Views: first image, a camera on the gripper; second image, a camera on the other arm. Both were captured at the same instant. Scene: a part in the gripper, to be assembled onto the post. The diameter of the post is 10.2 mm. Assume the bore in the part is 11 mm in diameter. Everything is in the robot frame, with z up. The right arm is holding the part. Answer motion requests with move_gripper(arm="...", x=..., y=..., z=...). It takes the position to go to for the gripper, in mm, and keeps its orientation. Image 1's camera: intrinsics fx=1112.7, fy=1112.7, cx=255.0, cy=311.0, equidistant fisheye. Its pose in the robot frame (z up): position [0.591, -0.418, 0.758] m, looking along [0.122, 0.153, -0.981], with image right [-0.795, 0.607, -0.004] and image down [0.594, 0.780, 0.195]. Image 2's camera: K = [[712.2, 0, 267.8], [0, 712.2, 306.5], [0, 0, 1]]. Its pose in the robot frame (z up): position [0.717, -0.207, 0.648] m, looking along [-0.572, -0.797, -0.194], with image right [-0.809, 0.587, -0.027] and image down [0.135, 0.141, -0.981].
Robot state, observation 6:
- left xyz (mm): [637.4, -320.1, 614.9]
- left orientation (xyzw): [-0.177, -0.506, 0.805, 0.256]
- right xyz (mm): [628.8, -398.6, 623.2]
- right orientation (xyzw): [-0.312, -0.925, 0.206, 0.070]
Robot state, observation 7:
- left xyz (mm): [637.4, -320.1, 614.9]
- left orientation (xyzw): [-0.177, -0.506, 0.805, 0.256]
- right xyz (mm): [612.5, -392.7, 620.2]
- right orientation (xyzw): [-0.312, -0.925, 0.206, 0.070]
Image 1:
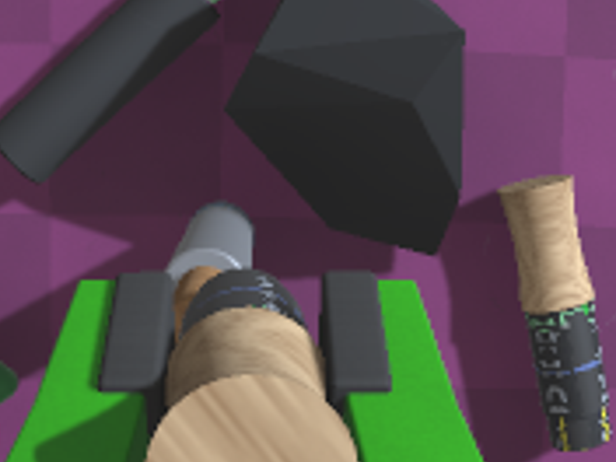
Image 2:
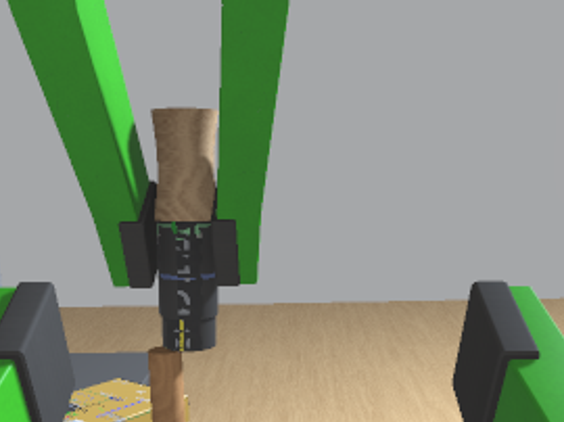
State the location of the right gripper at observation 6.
[628.8, -398.6, 623.2]
